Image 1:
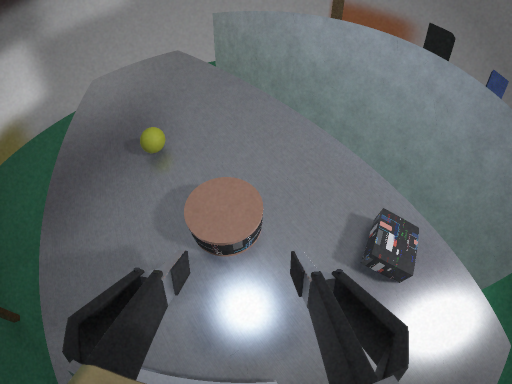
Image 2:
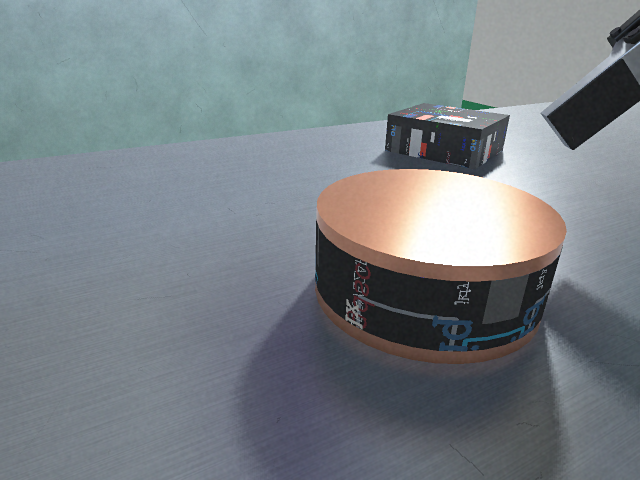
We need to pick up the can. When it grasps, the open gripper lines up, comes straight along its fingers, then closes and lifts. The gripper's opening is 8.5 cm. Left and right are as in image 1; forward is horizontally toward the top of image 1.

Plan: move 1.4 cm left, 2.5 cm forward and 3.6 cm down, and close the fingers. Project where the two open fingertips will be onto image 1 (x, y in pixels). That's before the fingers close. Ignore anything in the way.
[189, 250] and [269, 251]

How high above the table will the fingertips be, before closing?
1.2 cm

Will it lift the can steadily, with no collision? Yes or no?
No

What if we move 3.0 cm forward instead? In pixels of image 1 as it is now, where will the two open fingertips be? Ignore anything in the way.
[194, 231] and [287, 231]

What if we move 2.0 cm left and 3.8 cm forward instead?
[176, 223] and [265, 224]
